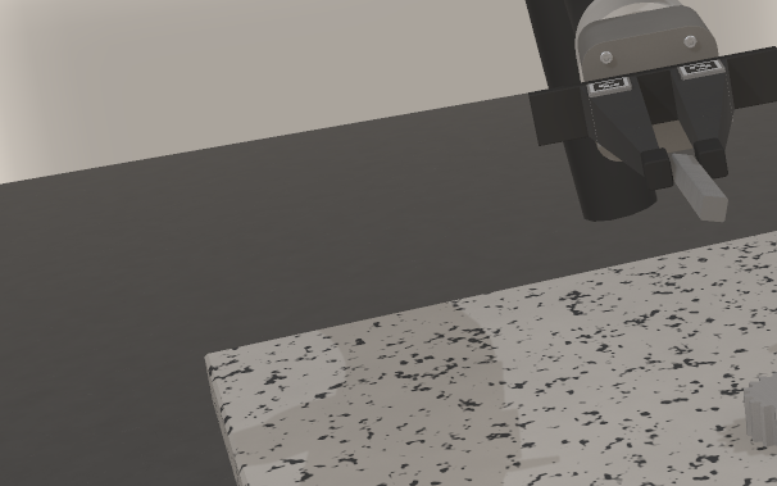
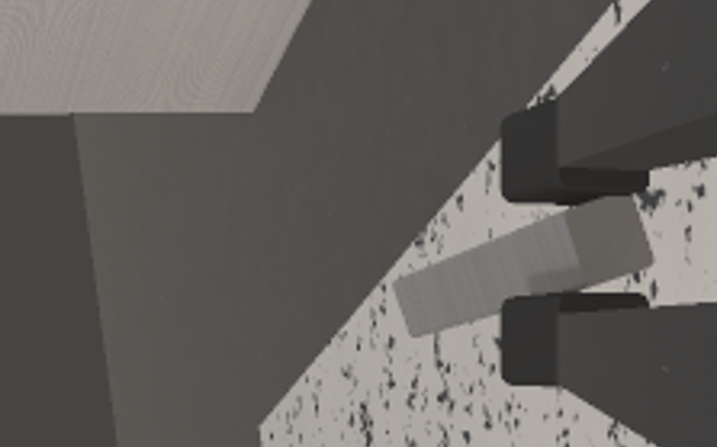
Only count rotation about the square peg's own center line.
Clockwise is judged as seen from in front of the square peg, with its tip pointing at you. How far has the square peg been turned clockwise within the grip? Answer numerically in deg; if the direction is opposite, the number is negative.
18.1
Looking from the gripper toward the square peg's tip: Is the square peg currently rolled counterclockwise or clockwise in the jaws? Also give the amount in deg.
counterclockwise, 18.1°
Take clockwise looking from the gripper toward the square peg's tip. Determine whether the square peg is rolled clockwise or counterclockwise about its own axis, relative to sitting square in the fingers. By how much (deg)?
counterclockwise, 18.1°
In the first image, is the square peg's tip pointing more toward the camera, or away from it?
toward
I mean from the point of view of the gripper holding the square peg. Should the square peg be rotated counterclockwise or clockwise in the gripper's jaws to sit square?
clockwise
